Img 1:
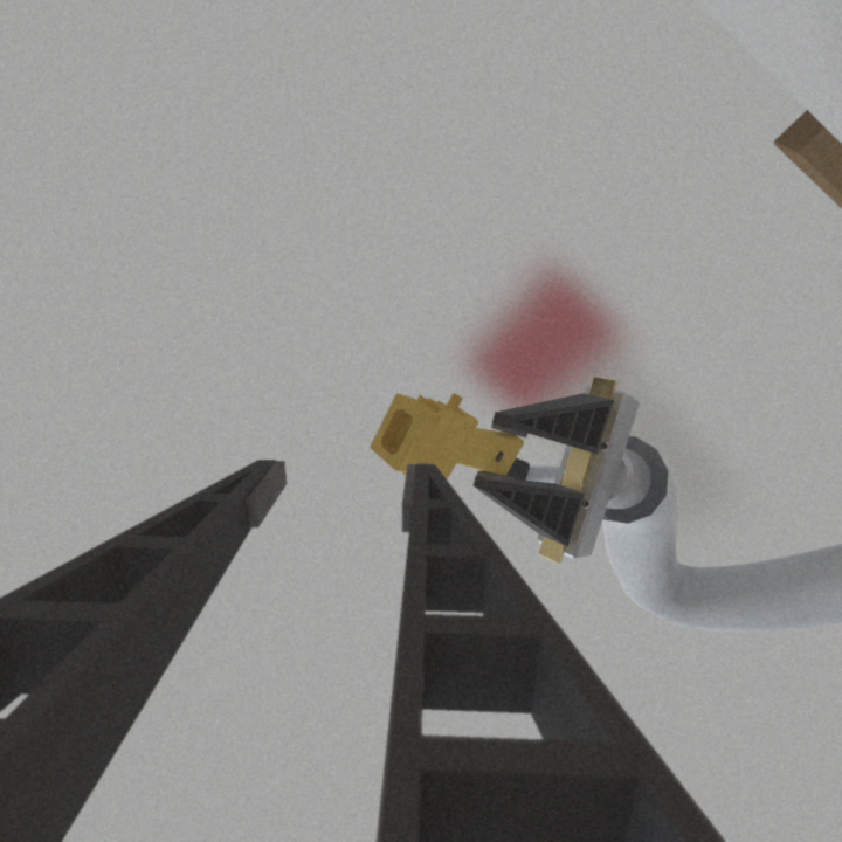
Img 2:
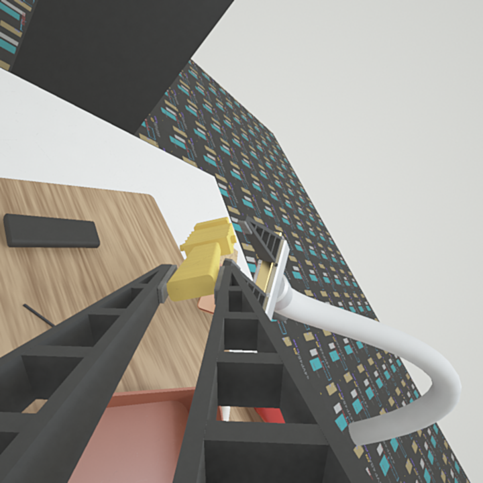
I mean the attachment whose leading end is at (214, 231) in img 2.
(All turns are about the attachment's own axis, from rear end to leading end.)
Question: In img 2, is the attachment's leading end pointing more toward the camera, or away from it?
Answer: Away
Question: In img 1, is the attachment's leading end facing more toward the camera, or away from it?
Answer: Toward
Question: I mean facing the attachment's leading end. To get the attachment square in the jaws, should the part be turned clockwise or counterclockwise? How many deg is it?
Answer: Counterclockwise, 14°
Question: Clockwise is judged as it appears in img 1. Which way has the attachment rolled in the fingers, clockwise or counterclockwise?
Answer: Clockwise
